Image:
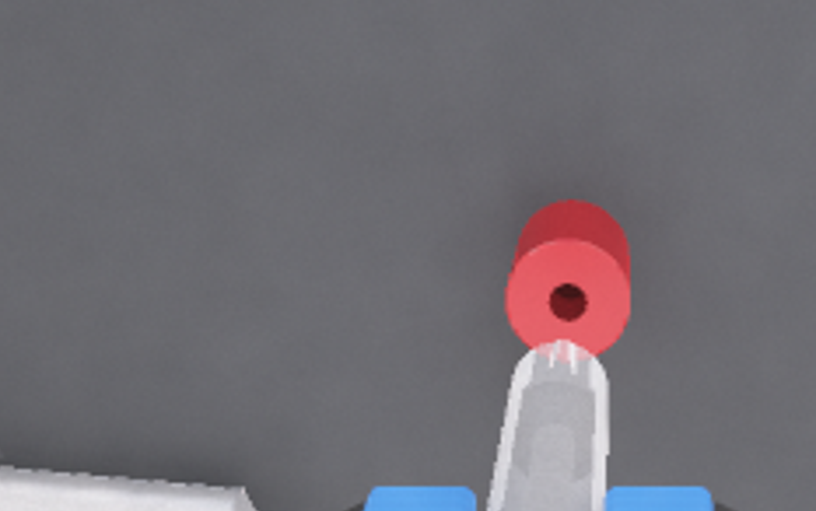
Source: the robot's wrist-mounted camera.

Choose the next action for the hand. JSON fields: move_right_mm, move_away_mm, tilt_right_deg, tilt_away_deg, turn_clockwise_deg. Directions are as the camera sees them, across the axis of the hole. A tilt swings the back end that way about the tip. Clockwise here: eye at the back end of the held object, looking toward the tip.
{"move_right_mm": -0.1, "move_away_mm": 0.0, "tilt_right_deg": 0, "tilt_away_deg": 0, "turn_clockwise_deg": 0}
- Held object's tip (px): x=563, y=350
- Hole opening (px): x=568, y=302
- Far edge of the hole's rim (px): x=566, y=321
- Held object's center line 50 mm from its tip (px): x=548, y=501
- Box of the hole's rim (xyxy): [548, 283, 587, 321]
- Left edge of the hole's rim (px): x=548, y=300
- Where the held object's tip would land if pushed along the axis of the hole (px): x=568, y=302
